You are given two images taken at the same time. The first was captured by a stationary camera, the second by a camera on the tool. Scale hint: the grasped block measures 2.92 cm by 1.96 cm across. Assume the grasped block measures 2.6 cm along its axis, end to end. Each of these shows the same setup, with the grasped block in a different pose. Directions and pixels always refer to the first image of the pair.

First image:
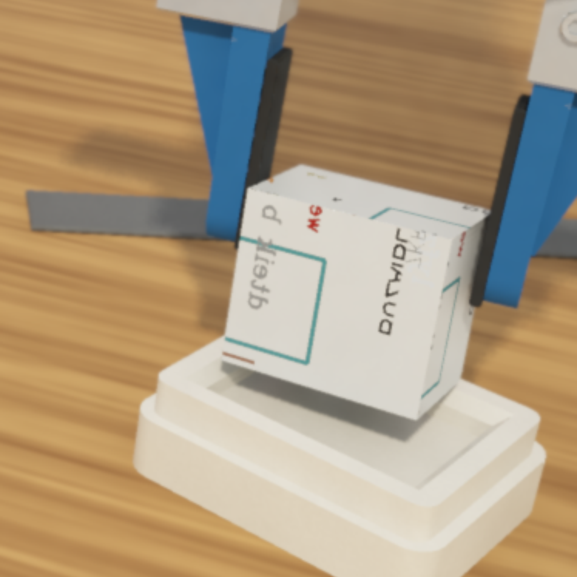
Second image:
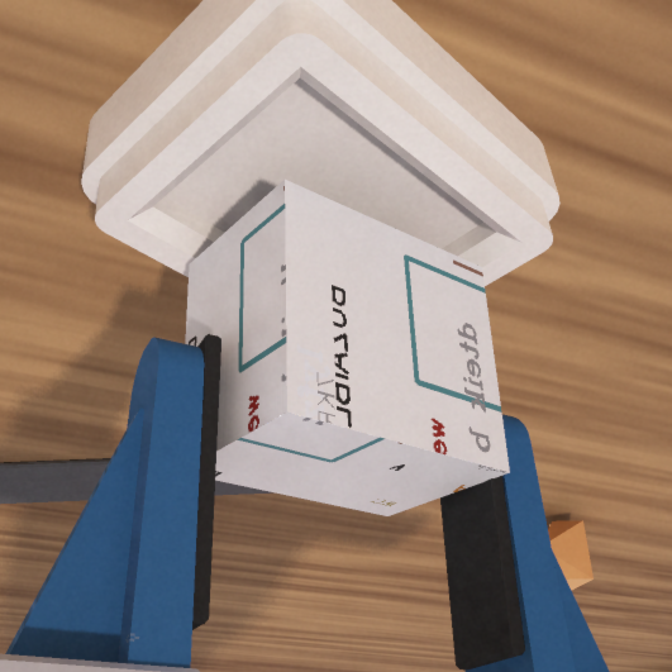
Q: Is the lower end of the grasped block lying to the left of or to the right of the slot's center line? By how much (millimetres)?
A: 1.7 mm left

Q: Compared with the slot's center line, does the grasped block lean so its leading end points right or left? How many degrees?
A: 1 degree right

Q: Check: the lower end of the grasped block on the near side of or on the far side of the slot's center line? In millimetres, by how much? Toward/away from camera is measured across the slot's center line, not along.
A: 3.1 mm to the far side

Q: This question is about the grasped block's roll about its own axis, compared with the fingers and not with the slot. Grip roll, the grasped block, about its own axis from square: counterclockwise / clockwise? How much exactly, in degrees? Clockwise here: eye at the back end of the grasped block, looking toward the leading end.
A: 11 degrees clockwise

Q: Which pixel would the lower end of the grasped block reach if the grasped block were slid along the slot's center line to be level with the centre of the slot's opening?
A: (338, 383)

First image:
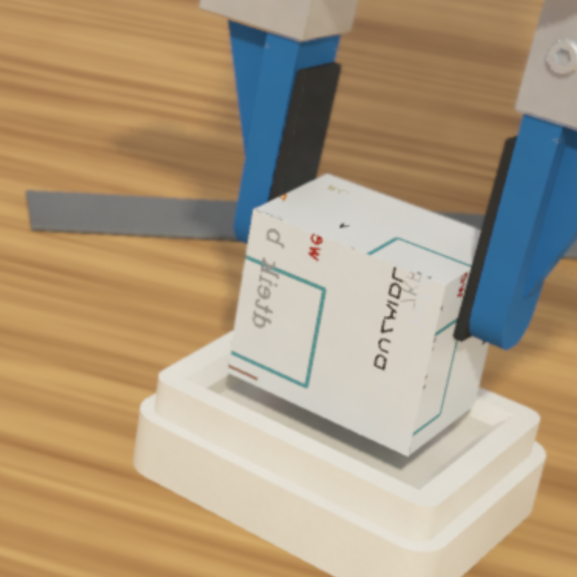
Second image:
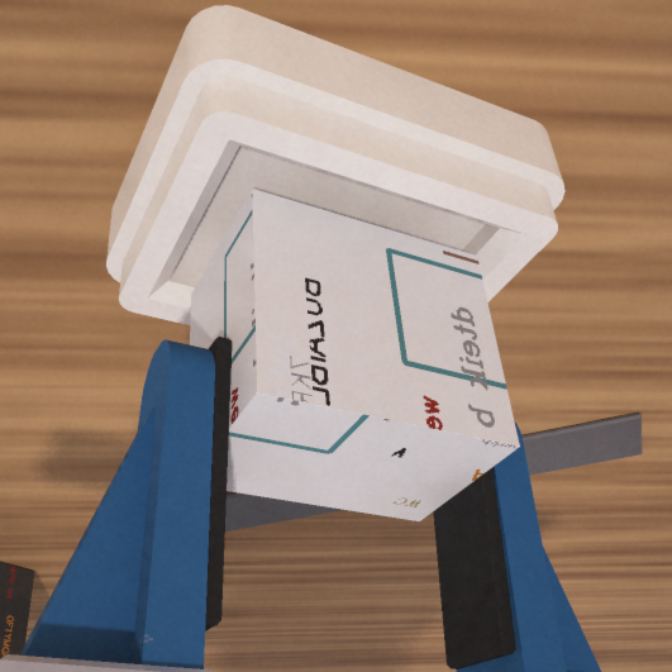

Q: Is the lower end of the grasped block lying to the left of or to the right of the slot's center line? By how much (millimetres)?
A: 0.0 mm

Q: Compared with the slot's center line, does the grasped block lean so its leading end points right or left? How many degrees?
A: 0 degrees

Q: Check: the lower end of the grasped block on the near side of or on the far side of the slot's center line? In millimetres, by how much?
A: 0.0 mm

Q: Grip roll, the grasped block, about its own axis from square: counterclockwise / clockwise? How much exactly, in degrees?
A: 0 degrees

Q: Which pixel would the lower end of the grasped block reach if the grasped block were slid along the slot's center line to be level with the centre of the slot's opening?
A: (348, 396)
